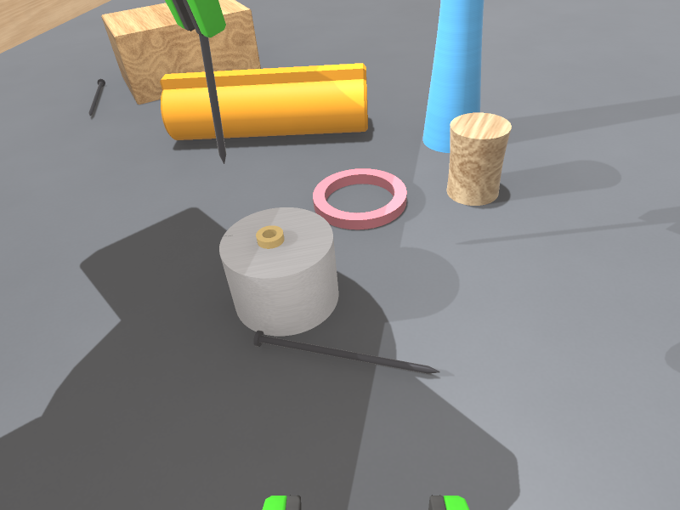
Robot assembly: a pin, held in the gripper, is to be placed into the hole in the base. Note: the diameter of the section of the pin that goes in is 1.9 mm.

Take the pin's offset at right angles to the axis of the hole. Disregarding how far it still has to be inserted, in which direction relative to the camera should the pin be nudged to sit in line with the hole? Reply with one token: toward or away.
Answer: toward
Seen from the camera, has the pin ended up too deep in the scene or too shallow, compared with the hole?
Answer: Too deep
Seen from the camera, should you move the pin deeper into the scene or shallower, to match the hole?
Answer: Shallower
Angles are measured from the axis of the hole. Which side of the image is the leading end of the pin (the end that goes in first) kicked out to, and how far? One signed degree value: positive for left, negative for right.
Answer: 4°
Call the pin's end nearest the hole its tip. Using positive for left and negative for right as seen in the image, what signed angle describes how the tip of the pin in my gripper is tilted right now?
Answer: 4°
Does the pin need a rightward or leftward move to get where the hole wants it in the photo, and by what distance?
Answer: Rightward, 7.4 mm
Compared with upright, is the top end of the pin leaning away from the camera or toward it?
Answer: toward
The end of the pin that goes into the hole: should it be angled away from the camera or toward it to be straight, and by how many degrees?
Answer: Toward the camera, 6°
